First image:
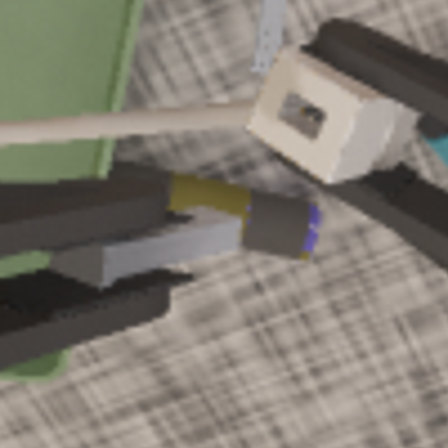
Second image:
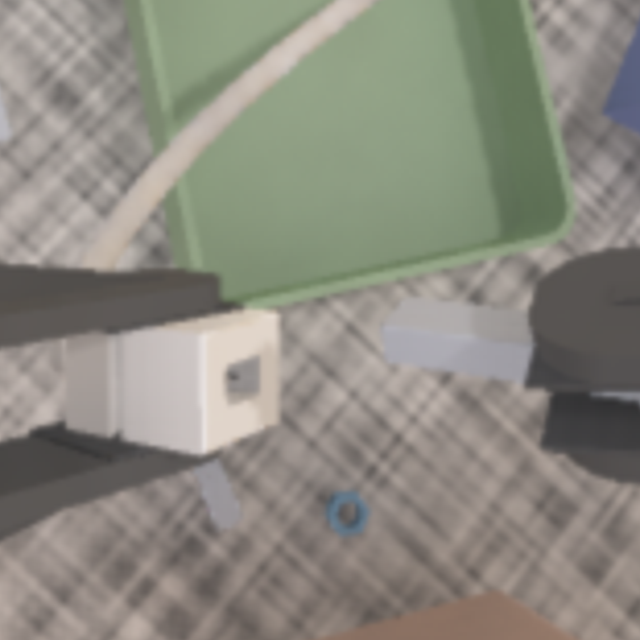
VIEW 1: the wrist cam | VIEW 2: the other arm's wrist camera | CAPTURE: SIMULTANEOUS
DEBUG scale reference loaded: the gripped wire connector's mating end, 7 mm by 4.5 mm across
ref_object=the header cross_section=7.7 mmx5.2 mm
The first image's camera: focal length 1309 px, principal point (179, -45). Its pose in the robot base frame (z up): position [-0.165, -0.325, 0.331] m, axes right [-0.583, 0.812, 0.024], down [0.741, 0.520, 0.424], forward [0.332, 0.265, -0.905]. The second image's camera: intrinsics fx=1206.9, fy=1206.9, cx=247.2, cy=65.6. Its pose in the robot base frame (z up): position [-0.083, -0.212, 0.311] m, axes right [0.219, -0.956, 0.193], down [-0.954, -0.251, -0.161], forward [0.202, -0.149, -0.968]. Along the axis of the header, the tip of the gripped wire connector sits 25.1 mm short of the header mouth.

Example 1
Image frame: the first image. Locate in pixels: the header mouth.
(301, 115)
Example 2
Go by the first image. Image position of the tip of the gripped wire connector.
(220, 227)
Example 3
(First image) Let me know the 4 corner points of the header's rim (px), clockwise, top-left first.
(288, 88), (327, 113), (314, 143), (276, 117)
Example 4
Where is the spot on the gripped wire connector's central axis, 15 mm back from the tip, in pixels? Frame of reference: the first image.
(151, 242)
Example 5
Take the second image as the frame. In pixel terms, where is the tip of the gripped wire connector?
(395, 328)
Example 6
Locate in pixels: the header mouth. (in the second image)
(243, 380)
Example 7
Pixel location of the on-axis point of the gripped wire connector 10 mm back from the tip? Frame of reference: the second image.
(483, 340)
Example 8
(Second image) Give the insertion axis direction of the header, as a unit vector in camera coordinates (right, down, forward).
[-0.83, 0.02, 0.56]
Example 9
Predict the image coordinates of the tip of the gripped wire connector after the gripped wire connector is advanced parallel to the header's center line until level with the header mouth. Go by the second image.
(205, 306)
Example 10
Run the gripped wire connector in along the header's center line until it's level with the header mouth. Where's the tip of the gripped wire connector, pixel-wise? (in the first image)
(316, 200)
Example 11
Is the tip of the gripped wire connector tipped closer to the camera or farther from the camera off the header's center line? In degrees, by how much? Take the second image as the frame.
2° closer
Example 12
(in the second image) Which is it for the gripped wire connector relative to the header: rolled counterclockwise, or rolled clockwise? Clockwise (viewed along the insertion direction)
counterclockwise
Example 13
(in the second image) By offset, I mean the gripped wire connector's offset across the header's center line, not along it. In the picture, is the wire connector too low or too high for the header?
It's too high in the picture.
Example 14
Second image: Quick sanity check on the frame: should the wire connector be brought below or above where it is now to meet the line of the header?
Below
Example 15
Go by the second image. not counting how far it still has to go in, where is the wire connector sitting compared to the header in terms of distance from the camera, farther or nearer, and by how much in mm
nearer, 10.2 mm
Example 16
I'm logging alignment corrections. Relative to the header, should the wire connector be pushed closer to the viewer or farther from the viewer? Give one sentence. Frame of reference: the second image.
It should be pushed farther from the viewer.
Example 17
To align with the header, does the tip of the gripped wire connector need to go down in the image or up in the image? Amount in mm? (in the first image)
13.0 mm up
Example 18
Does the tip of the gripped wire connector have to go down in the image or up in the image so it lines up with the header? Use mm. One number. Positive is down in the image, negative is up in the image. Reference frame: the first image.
-13.0
